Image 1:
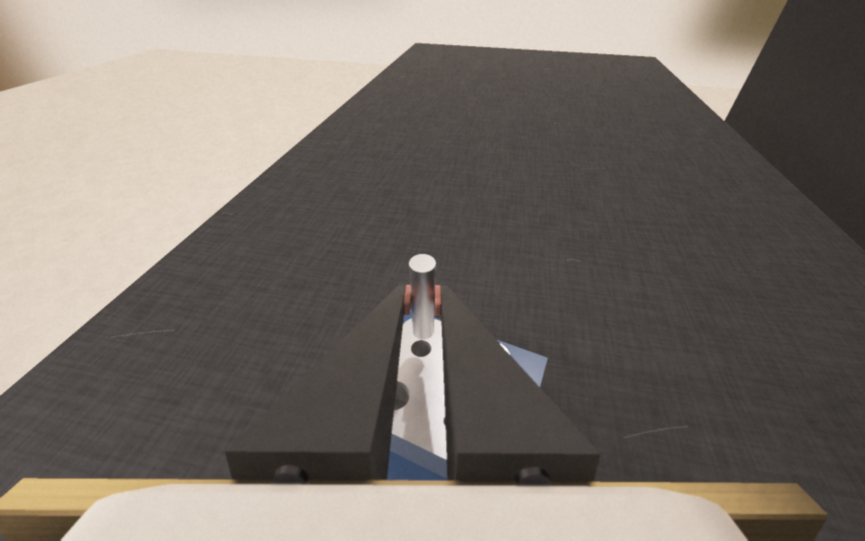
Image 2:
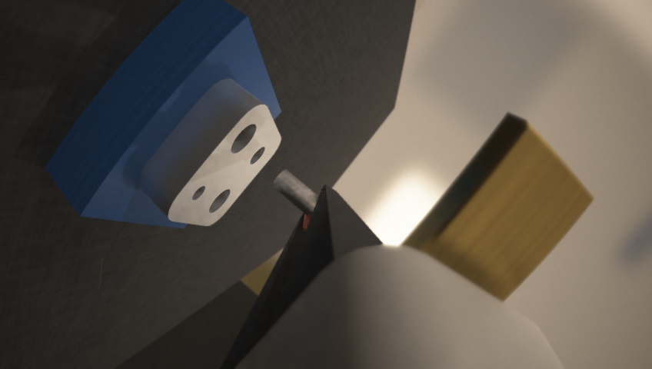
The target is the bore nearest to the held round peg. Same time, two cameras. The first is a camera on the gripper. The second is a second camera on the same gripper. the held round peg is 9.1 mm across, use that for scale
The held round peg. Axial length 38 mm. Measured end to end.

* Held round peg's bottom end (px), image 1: [423, 330]
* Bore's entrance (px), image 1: [421, 348]
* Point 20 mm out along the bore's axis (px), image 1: [420, 318]
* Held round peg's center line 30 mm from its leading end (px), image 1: [422, 280]
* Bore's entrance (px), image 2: [257, 155]
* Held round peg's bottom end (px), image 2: [279, 178]
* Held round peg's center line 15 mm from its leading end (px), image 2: [307, 201]
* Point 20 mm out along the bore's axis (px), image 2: [293, 185]
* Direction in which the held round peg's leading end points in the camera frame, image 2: [-0.77, -0.62, 0.15]
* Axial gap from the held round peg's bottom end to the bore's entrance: 14 mm
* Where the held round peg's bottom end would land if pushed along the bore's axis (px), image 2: [255, 157]
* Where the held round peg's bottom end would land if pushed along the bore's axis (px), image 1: [423, 350]

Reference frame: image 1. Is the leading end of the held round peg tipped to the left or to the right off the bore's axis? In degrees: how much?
0°

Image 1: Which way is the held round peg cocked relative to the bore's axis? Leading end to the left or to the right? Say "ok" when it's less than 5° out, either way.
ok

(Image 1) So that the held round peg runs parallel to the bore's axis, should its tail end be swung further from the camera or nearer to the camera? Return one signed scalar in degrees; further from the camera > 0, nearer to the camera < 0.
+3

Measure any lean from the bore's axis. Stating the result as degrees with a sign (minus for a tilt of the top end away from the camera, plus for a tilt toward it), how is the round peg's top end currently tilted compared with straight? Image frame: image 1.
+3°
